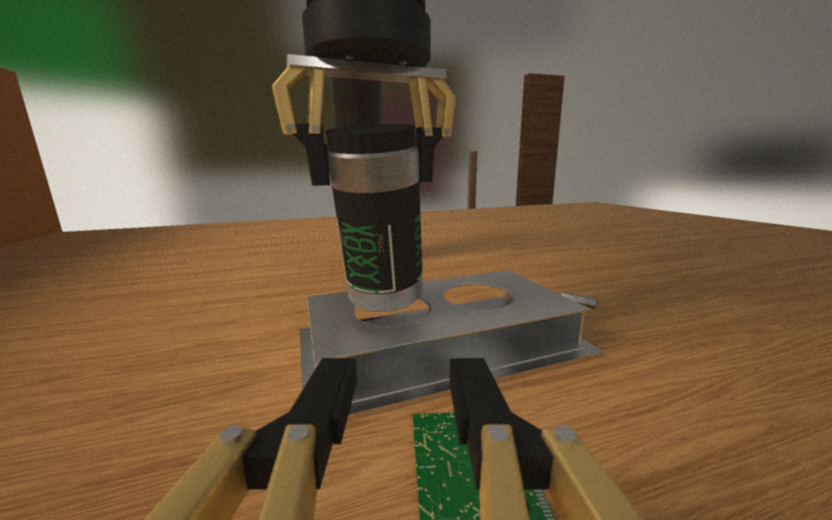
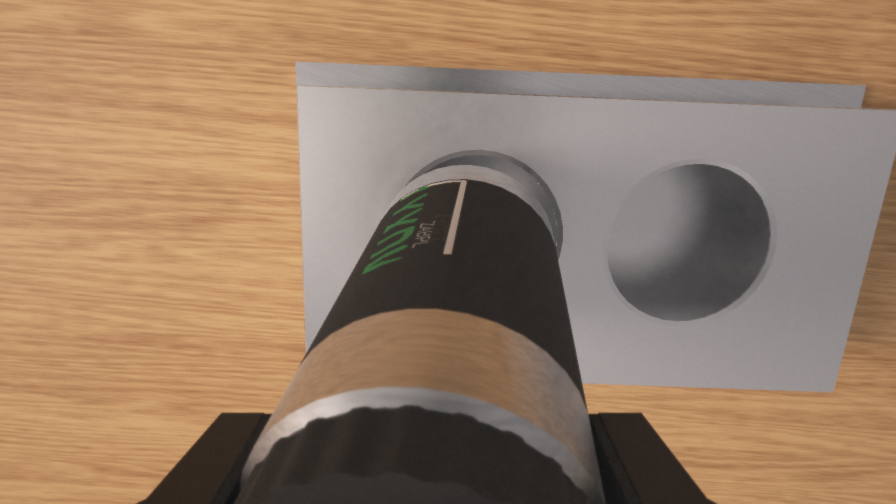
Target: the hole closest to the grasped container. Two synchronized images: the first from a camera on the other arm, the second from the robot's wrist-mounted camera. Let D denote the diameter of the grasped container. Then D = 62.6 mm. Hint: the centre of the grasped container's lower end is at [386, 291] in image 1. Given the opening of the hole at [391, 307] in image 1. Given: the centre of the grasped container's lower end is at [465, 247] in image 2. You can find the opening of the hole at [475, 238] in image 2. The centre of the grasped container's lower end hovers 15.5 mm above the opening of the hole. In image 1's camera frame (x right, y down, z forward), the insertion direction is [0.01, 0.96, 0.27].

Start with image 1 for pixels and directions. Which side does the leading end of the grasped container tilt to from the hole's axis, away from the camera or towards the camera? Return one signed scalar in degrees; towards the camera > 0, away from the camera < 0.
-11
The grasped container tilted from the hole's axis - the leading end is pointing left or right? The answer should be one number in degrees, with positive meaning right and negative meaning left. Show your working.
Leading end at [386, 291]
50 mm back along its center line: [381, 236]
If it were straight, that would be at [383, 233]
The difference has a component of 2.9 px left
At about 1.27 px/mm, that's 2.9 / 1.27 = 2.3 mm
Its tail end leans asin(2.3 / 50) = 3° that way, so its leading end points right
=> 3
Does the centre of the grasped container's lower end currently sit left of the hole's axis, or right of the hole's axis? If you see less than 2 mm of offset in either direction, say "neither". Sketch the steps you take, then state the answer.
Leading end at [386, 291], hole at [391, 307]
Gap along the axis ≈ 15.5 mm
Pushed straight in, it lands at [386, 308]
Its miss has a component of 5.0 px left
Scale that way ≈ 1.17 px/mm
Offset = 5.0 / 1.17 = 4.3 mm
=> left
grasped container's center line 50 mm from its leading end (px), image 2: [453, 322]
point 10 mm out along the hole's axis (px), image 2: [477, 244]
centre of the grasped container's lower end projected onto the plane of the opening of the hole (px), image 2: [464, 236]
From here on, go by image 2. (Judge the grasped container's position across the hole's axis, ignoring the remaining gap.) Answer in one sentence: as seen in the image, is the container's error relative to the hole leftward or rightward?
Its error is leftward.
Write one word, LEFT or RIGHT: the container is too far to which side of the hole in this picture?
LEFT
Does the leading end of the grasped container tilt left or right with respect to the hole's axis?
right
